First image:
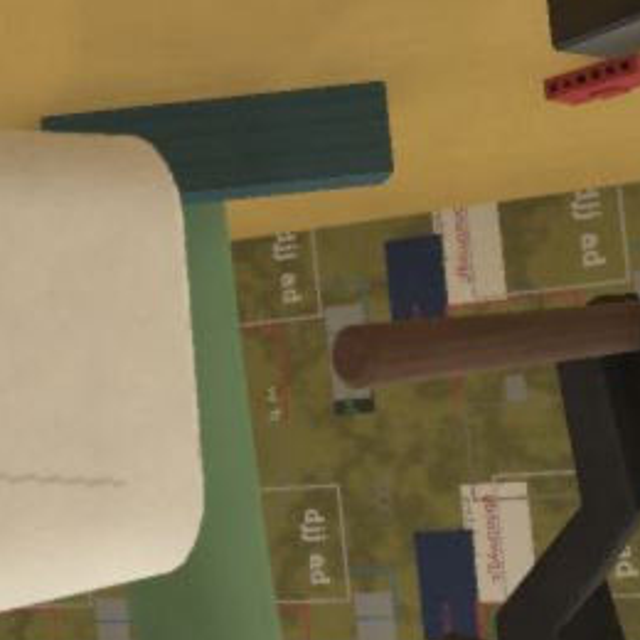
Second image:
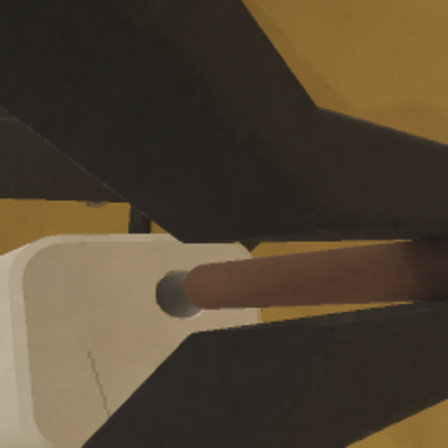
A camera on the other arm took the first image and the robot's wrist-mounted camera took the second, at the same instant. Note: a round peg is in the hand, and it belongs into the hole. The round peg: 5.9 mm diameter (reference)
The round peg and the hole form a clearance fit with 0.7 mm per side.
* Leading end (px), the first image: (348, 357)
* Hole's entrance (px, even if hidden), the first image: (126, 297)
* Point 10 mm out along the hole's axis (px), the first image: (229, 292)
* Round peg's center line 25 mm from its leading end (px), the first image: (510, 339)
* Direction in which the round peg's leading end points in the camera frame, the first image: [-0.78, 0.08, -0.62]
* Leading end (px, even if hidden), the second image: (205, 286)
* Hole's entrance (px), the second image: (183, 294)
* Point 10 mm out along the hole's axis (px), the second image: (212, 287)
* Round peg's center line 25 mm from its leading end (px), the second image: (304, 279)
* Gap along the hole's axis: 2.37 cm
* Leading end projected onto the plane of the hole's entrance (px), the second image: (135, 303)
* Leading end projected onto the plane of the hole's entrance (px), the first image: (127, 381)
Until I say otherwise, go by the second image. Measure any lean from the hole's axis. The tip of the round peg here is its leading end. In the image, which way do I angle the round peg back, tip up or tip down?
Tip down
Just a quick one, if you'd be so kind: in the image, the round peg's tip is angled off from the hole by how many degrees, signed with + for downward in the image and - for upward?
-4°
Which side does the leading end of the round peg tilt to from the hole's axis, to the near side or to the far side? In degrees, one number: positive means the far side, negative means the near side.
+1
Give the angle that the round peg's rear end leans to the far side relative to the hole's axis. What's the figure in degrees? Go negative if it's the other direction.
-1
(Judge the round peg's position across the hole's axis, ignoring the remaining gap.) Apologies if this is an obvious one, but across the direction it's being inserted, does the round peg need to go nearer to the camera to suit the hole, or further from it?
further
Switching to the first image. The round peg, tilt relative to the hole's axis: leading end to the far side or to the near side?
Near side
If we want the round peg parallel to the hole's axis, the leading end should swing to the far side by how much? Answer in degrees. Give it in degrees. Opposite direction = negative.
+4
